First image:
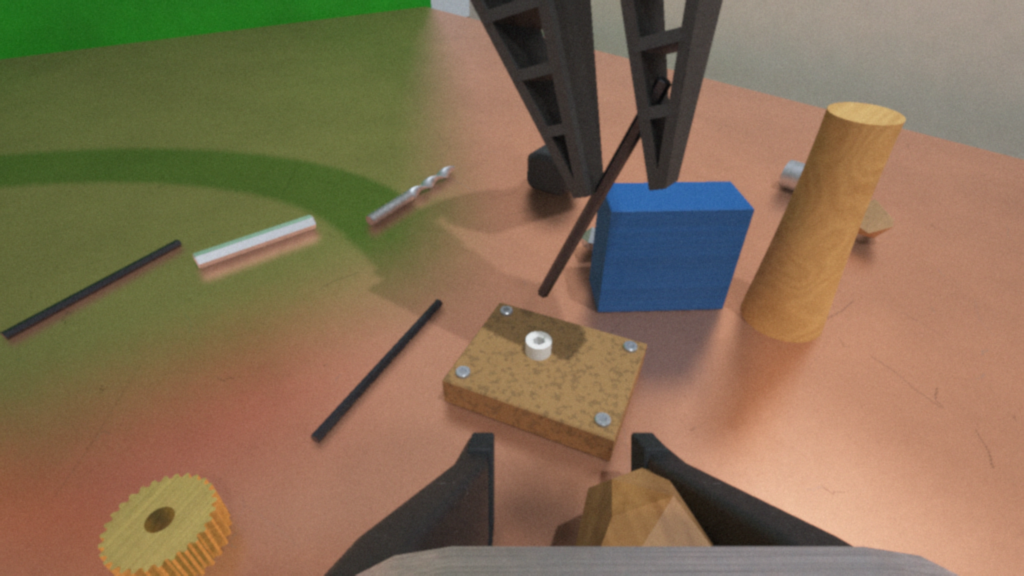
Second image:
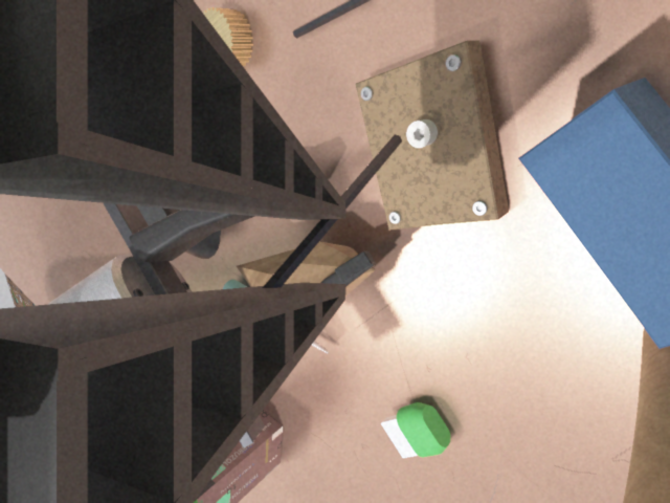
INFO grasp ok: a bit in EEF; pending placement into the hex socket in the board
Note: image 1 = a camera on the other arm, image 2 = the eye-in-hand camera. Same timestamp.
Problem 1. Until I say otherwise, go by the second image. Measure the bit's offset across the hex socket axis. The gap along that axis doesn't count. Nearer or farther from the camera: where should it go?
farther
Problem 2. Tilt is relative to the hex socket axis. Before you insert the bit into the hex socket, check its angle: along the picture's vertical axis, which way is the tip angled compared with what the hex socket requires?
Up
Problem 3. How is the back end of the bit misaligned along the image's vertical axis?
Tilted down
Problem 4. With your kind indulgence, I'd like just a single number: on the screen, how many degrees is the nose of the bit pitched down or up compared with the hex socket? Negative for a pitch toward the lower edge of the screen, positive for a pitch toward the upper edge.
+21°
